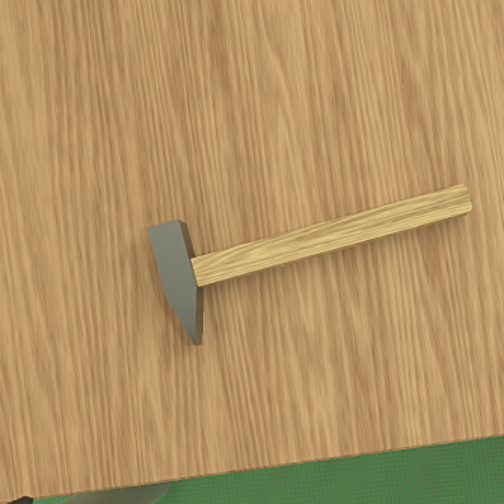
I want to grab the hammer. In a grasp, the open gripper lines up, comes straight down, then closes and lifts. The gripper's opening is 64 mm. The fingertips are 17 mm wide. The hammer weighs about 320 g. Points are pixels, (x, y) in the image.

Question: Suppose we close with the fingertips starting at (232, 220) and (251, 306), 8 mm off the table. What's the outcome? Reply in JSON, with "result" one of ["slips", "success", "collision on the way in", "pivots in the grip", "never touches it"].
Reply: {"result": "success"}
